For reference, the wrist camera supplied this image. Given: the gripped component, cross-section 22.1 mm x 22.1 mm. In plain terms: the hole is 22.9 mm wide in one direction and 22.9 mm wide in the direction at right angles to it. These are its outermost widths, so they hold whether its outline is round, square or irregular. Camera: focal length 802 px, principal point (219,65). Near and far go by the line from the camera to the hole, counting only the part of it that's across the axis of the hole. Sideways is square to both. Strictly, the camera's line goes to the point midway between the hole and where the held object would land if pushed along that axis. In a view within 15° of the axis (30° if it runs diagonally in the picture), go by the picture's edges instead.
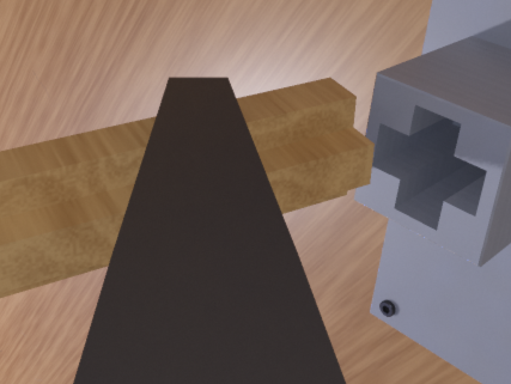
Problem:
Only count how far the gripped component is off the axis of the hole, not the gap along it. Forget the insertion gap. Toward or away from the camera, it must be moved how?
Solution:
Toward the camera
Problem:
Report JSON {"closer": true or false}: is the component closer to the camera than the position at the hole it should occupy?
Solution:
{"closer": false}
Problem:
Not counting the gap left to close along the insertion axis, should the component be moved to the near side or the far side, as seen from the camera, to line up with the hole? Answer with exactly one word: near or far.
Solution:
near
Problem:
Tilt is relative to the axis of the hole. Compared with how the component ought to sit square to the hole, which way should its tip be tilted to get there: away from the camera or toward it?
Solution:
Away from the camera
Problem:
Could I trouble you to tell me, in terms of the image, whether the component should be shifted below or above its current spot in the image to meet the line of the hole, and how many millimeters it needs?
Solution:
Below, 13 mm
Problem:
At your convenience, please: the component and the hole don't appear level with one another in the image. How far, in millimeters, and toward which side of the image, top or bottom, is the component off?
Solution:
Toward the top, 13 mm
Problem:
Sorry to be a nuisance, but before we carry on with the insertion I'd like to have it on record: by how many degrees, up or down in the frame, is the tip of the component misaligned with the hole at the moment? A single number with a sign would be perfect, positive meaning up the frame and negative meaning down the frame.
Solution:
-9.4°
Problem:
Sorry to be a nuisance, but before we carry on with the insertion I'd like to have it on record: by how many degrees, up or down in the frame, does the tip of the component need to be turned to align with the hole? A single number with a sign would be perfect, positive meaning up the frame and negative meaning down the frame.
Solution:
+9.4°
